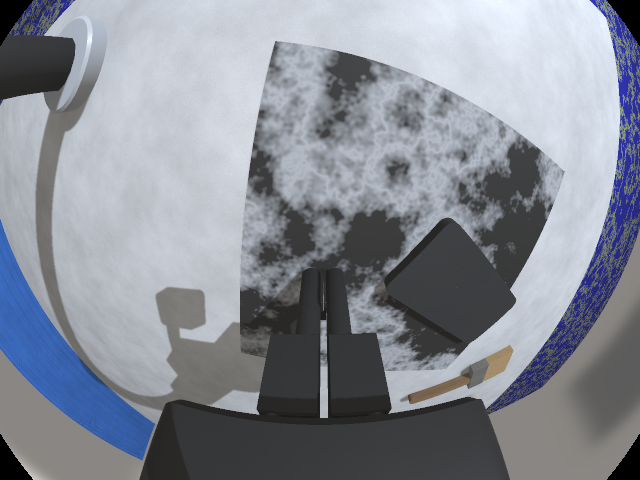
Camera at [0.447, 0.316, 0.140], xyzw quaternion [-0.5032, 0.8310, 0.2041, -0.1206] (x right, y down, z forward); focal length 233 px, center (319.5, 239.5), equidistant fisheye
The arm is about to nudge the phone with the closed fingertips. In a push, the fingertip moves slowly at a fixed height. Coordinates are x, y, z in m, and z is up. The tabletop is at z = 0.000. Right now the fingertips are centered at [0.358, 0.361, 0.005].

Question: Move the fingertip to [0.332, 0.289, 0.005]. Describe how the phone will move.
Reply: It slides, and turns clockwise by about 10° (seen from above).
